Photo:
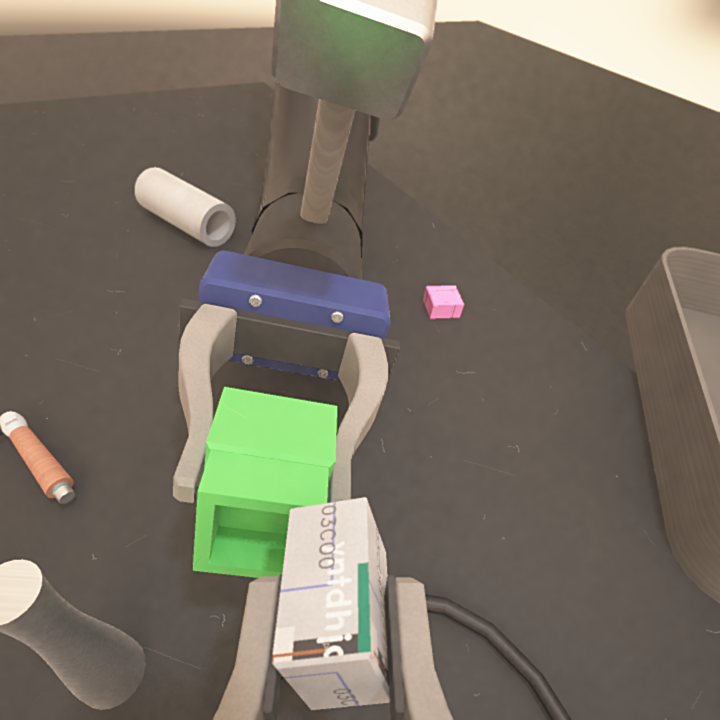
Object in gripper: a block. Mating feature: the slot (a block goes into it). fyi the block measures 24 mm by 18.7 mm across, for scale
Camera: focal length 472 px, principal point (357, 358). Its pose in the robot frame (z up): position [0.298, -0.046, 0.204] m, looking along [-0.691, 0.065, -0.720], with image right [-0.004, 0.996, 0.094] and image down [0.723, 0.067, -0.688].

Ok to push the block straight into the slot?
No. Twist the block 27 degrees clockwise, as seen from its back end. Move the block 21.8 mm left and 13.0 mm away from the camera. Then slide it straight in.

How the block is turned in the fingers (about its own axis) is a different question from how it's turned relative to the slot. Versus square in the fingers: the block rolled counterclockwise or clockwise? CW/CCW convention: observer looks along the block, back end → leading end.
Counterclockwise

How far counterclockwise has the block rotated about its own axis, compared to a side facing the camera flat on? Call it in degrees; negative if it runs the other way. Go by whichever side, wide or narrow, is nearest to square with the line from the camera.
+15

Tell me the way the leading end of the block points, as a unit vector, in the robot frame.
[-0.99, 0.00, -0.16]

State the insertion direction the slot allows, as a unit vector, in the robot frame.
[-0.99, 0.00, -0.16]

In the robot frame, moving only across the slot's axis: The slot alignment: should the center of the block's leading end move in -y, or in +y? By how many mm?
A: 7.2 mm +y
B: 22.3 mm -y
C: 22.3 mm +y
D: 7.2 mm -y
B

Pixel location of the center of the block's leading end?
(340, 529)

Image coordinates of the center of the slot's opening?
(255, 541)

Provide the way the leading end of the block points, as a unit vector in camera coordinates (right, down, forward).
[-0.01, -0.60, 0.80]

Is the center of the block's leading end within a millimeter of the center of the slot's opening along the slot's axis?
No

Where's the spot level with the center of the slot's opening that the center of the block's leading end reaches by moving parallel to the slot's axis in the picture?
(340, 519)
